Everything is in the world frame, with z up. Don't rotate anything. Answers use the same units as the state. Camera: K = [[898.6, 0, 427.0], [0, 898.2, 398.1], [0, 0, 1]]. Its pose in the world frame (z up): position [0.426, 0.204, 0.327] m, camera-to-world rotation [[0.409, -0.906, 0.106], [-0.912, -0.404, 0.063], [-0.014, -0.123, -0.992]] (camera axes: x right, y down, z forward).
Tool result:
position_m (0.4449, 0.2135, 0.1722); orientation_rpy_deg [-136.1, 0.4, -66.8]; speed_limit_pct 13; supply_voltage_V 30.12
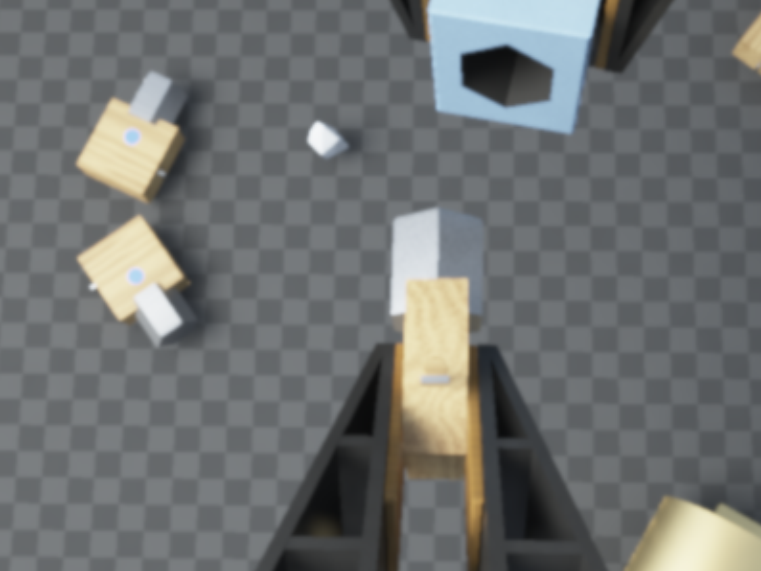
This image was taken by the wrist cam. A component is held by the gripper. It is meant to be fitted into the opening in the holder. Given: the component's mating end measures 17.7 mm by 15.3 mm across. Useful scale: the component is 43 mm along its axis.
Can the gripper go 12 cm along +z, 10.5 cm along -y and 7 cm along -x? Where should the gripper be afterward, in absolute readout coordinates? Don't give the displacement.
(0.3749, 0.1085, 0.2922)
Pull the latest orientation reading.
[-136.1, 0.4, -66.8]
